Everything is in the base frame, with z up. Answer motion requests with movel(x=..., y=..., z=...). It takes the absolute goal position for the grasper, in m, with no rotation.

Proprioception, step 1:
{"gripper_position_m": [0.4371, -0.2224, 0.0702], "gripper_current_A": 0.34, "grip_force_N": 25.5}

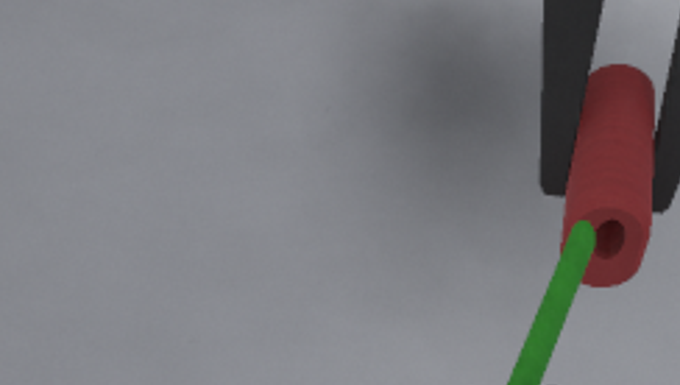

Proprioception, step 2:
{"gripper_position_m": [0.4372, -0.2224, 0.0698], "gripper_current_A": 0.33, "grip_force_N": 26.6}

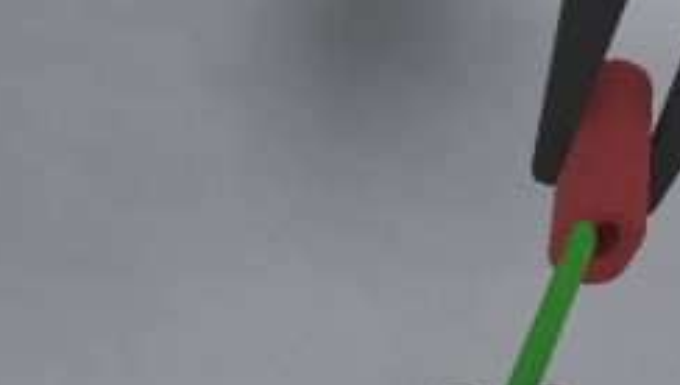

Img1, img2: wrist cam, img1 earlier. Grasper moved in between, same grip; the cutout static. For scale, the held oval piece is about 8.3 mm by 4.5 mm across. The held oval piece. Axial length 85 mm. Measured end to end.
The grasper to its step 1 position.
movel(x=0.4371, y=-0.2224, z=0.0702)
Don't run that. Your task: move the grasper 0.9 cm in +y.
movel(x=0.4372, y=-0.2134, z=0.0698)
